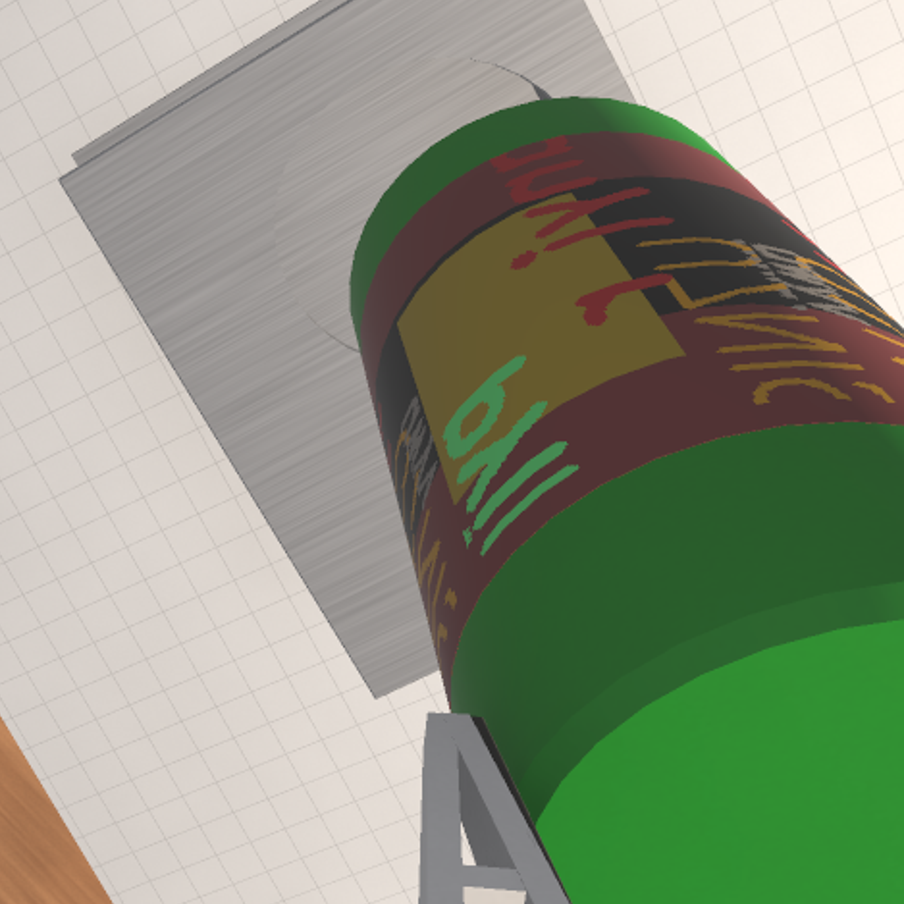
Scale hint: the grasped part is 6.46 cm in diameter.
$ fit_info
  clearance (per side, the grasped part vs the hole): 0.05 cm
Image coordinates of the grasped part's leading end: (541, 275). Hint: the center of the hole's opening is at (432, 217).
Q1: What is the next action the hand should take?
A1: Tilt the grasped part's rear end 14 degrees up in the image, pivoting on its leading end. Move the grasped part 7.7 mm left and 2.1 mm up in the image. Then slide it straight in.

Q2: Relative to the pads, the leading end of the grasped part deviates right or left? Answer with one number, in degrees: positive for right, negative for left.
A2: +1
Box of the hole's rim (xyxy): [275, 58, 596, 365]
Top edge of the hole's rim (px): (448, 57)
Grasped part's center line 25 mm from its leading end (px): (580, 344)
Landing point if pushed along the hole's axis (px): (469, 227)
